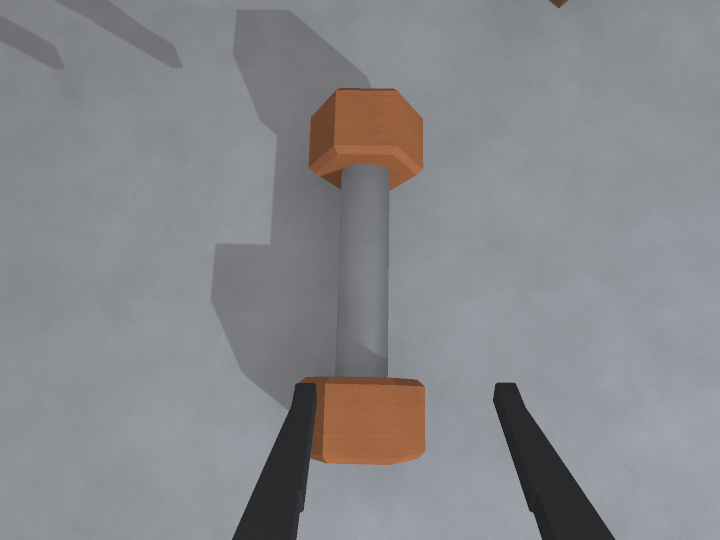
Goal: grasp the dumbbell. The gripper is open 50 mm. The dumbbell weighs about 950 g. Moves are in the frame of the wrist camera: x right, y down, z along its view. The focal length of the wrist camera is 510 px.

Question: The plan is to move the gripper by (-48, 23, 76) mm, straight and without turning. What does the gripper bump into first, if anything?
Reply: The dumbbell
